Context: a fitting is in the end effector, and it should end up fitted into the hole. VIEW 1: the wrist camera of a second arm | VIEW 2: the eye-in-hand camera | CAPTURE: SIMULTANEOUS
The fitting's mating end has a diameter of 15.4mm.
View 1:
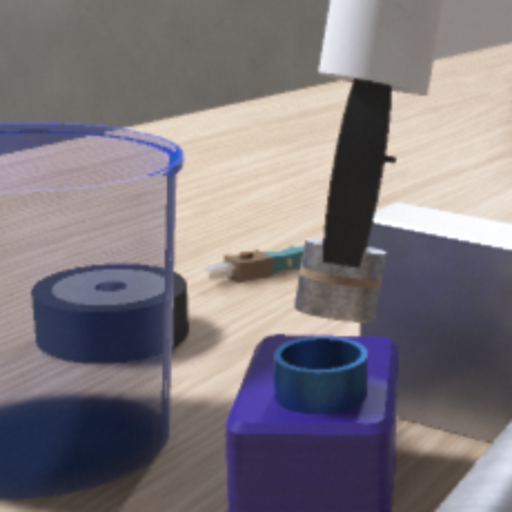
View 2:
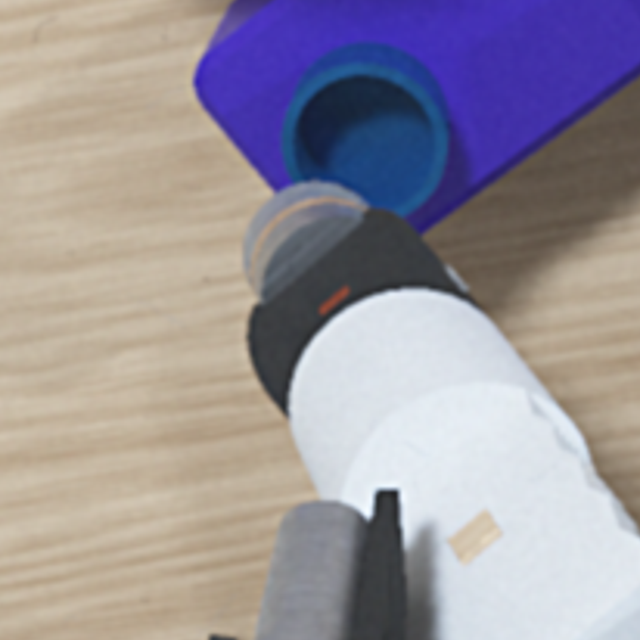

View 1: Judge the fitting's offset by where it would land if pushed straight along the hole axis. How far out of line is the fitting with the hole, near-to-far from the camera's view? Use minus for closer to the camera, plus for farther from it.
-9.1 mm
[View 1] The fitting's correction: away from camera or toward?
Away from the camera.
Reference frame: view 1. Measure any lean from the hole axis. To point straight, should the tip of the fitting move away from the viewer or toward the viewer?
away
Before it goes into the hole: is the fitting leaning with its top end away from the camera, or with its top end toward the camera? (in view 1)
away
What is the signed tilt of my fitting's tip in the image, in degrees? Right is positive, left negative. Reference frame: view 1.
-9°
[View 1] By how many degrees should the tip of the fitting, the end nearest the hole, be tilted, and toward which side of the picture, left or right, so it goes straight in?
9° to the right
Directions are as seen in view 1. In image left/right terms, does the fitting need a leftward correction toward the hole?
Yes
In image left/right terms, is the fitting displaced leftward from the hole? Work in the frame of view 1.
No
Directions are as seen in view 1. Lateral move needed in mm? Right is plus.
-2.5 mm
